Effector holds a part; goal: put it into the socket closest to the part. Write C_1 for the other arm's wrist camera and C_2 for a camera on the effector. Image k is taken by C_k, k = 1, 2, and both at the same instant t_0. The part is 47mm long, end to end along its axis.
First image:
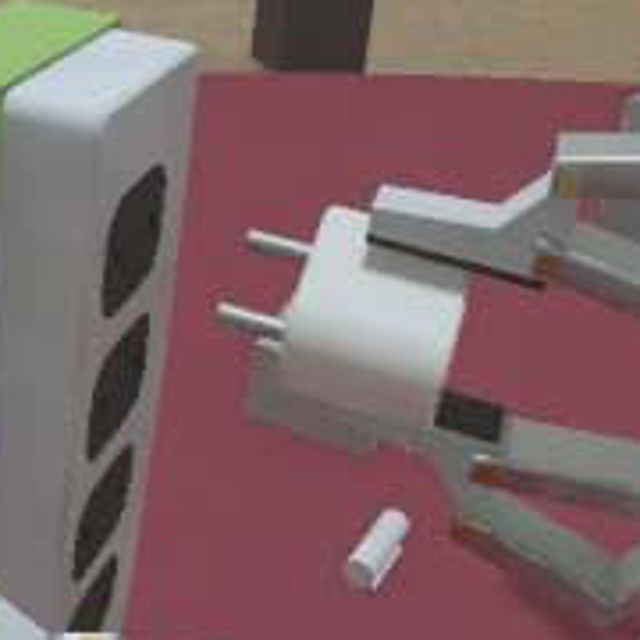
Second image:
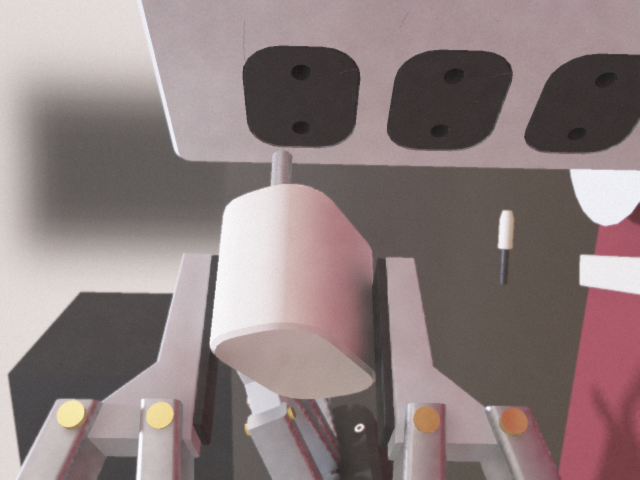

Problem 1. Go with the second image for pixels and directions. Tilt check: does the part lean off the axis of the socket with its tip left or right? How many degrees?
0°
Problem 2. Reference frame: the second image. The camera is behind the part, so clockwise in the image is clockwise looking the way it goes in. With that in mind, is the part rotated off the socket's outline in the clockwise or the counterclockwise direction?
It's rotated off in the counterclockwise direction.
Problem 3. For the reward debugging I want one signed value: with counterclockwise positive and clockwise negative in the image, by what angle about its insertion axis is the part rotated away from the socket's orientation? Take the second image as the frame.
28°
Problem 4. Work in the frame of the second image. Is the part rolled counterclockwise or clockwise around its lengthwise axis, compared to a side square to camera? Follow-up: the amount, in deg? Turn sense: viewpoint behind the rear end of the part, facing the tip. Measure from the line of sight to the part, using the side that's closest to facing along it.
Counterclockwise, 29°
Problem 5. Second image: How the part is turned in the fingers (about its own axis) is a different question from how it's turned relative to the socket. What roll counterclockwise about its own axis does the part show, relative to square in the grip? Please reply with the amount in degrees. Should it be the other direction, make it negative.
28
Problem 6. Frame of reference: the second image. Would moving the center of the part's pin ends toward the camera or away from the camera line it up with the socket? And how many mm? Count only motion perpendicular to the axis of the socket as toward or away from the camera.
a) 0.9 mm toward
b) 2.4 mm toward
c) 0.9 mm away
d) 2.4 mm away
b
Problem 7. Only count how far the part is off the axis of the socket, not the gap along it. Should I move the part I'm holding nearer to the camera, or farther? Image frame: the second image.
I should move it nearer.
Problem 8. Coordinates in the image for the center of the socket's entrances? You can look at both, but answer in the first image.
(135, 239)
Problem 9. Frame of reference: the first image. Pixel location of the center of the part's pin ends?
(233, 275)
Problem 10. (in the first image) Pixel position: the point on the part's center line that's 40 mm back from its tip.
(425, 328)
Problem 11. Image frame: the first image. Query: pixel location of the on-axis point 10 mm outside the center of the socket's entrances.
(180, 251)
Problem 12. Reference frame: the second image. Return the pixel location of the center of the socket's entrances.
(301, 101)
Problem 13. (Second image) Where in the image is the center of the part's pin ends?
(302, 178)
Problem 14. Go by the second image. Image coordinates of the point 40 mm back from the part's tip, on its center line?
(298, 337)
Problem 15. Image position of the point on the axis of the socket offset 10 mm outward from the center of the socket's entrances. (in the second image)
(300, 132)
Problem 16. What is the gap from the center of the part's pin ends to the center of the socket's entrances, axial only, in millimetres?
22.2 mm
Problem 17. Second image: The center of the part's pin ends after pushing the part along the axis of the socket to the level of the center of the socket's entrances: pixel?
(304, 108)
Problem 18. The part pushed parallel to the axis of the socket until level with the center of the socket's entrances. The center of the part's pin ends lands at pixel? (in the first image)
(130, 248)
